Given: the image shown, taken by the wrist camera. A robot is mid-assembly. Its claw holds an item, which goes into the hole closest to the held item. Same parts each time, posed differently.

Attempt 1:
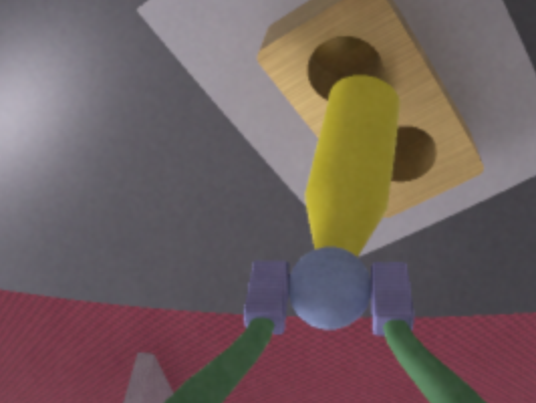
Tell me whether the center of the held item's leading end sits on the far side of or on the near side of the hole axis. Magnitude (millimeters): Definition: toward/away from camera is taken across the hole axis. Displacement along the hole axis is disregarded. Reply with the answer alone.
8.9 mm to the far side
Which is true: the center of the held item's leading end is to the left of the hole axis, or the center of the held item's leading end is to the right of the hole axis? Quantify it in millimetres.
6.4 mm right
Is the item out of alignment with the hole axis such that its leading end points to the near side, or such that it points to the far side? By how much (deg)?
16 deg to the near side
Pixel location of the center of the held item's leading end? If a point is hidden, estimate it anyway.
(364, 101)
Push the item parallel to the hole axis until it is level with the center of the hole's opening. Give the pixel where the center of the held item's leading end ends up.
(364, 92)
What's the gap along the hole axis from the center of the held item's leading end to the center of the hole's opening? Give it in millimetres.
6.6 mm

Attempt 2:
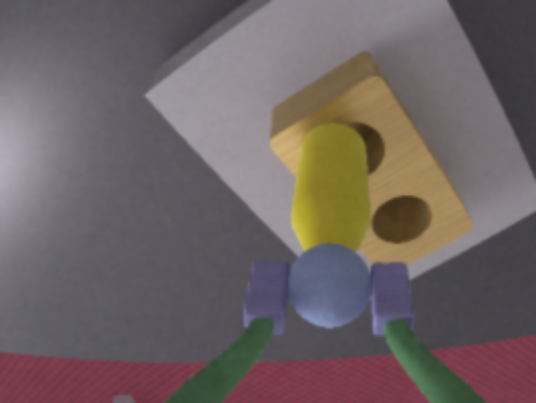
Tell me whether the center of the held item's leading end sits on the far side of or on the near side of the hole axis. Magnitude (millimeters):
3.0 mm to the near side
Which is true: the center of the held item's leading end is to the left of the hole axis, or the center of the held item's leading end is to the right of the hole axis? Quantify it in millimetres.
6.7 mm left
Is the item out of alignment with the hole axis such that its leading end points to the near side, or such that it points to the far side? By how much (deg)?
3 deg to the far side
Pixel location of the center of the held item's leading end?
(333, 151)
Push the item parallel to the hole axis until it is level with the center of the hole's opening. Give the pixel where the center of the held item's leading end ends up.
(332, 149)
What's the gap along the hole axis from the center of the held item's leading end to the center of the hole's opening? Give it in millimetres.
1.9 mm

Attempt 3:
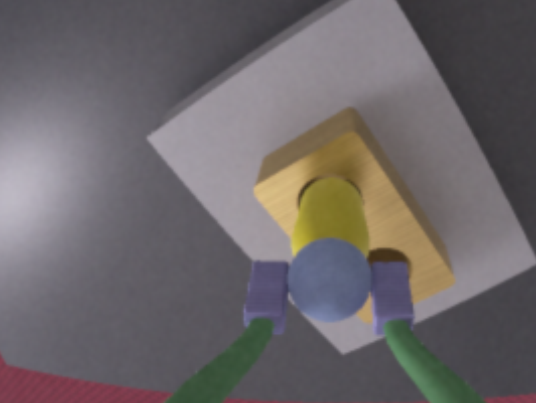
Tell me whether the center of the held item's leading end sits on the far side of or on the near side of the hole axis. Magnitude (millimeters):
0.3 mm to the near side
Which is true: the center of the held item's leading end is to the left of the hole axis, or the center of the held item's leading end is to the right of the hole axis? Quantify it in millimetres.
0.7 mm right
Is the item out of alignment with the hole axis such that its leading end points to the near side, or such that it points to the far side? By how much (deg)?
17 deg to the far side
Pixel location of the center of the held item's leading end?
(331, 207)
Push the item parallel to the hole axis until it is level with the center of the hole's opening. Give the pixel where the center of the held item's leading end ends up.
(331, 203)
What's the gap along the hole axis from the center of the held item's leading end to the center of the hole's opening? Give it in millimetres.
3.7 mm

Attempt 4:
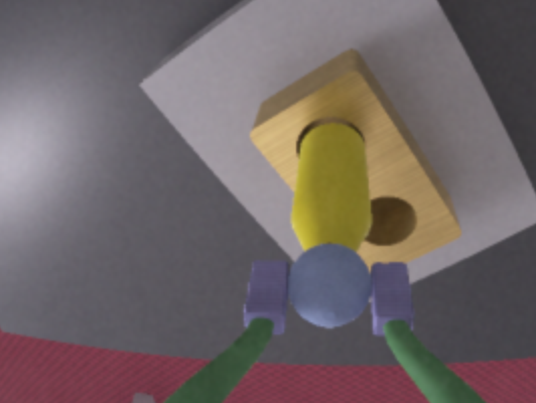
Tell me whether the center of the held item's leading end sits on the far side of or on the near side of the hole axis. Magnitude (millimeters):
0.0 mm
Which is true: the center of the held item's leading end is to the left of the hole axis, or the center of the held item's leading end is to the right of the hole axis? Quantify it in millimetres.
0.9 mm right
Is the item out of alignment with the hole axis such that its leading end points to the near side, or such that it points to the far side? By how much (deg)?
0 deg
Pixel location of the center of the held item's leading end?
(333, 151)
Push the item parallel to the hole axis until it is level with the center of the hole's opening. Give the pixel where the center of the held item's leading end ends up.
(333, 148)
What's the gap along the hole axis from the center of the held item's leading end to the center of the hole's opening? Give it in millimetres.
2.5 mm

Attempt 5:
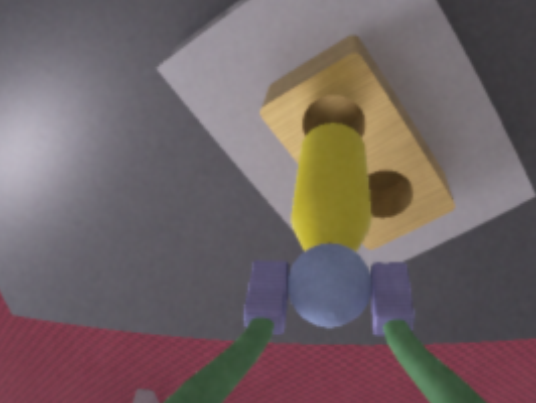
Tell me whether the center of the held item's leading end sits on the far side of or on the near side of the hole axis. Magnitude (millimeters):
0.0 mm
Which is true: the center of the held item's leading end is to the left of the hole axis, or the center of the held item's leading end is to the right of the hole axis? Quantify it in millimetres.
0.0 mm
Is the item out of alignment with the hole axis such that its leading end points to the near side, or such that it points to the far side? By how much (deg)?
0 deg
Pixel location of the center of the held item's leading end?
(333, 151)
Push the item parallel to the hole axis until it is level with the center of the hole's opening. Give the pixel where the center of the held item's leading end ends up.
(333, 124)
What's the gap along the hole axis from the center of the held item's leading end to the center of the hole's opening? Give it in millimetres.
23.3 mm

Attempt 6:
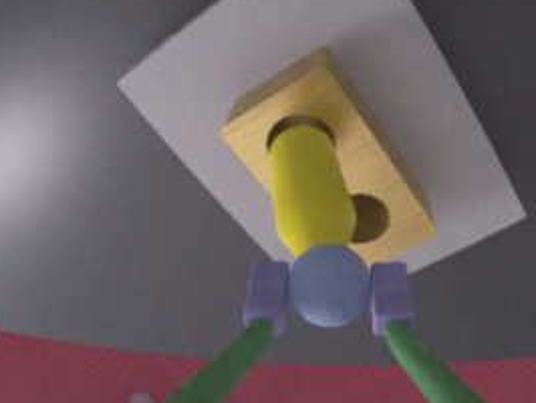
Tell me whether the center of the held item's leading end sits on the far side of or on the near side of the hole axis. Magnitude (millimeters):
1.8 mm to the far side
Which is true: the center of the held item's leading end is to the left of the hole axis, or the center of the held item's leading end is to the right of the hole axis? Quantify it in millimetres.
0.8 mm right
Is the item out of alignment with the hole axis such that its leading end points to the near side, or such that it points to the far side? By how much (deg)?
2 deg to the far side
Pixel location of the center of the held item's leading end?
(301, 155)
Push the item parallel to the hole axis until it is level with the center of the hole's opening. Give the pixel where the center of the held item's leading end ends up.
(302, 150)
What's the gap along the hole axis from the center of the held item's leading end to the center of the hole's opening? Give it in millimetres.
3.9 mm
